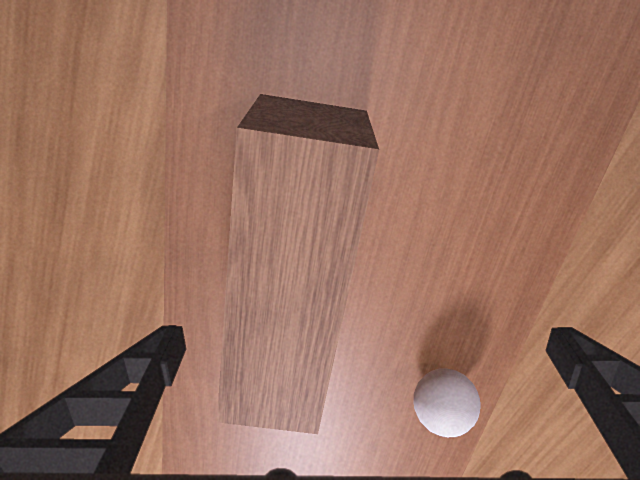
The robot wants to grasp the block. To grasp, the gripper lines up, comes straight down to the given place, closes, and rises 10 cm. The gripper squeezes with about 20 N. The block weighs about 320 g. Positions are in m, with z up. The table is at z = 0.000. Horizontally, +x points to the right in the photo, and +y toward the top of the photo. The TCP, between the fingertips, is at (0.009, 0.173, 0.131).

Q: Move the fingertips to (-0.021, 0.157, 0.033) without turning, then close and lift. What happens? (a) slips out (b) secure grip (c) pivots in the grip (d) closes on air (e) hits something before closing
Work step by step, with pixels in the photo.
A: Open fingertips: (182, 230) and (392, 230)
Their height above the table: 0.033 m
Way in: clear.
The fingers overlap it by 0.033 m from their tips.
Width at the pads: 0.053 m
Once gripped, the pads press on it about 5° from head-on.
Weight: about 320 g
Center of mass: (290, 269), 0.022 m horizontally from the middle of where it's gripped
The pads can hold that.
Answer: b

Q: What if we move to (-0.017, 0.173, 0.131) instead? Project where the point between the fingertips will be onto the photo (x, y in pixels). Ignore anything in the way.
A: (270, 336)

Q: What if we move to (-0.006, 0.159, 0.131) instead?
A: (312, 374)

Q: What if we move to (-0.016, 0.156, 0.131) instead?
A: (279, 380)

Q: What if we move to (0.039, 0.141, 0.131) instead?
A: (458, 419)
